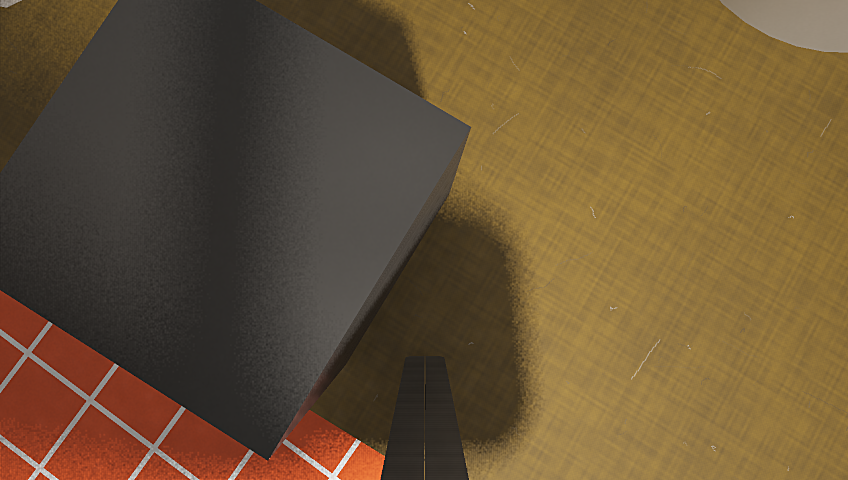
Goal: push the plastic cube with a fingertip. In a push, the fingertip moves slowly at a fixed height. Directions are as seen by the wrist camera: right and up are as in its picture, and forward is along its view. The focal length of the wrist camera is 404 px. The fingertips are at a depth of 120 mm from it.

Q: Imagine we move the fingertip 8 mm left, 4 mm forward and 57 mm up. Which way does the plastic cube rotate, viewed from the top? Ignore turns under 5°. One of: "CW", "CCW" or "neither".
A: CCW

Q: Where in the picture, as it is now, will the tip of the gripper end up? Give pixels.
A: (399, 170)

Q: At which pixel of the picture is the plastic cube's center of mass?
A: (278, 214)

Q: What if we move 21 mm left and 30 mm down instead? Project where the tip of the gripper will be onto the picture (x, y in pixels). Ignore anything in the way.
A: (355, 462)

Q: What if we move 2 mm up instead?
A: (423, 353)
